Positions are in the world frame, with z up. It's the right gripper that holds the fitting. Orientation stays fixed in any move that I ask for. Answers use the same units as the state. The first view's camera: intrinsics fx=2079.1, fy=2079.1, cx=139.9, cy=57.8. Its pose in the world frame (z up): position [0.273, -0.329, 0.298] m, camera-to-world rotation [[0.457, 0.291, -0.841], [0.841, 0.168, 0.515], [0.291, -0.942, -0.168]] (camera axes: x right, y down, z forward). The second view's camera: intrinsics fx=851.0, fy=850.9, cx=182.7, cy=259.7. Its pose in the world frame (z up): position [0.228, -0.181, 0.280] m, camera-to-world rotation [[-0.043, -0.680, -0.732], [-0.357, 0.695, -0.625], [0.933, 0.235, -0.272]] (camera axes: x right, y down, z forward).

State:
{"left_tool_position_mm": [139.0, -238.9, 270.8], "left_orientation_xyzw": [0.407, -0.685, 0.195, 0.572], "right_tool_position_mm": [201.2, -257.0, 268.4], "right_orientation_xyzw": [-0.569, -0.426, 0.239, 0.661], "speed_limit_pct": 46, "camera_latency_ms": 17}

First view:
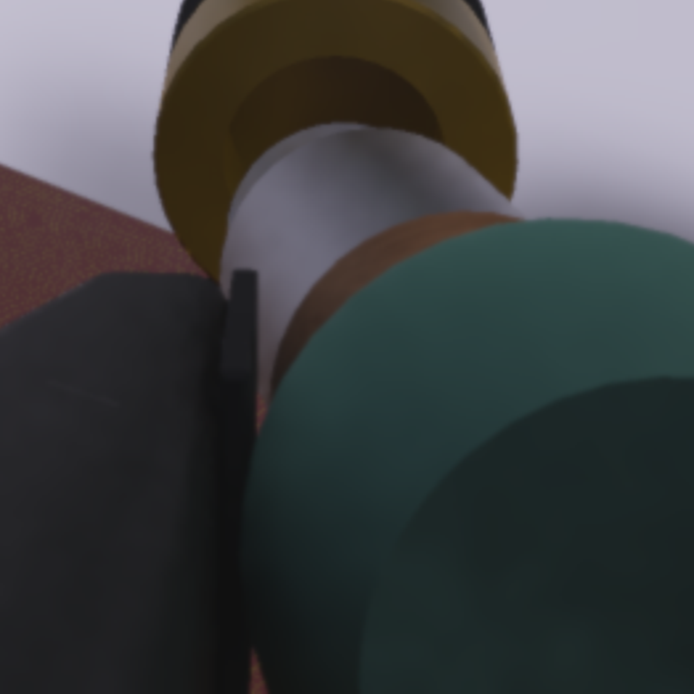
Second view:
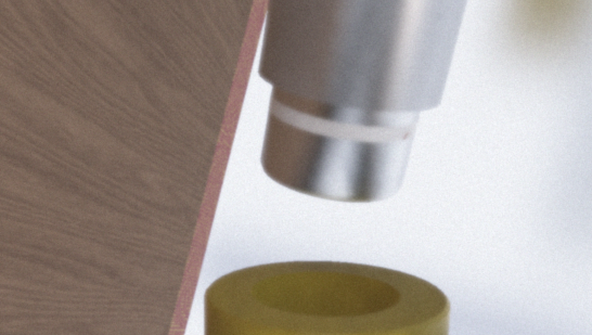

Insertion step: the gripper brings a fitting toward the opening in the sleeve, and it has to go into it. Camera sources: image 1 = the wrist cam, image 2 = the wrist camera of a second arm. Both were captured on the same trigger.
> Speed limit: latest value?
46%
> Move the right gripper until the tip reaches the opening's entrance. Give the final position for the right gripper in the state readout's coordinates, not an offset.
[190.6, -250.7, 270.4]
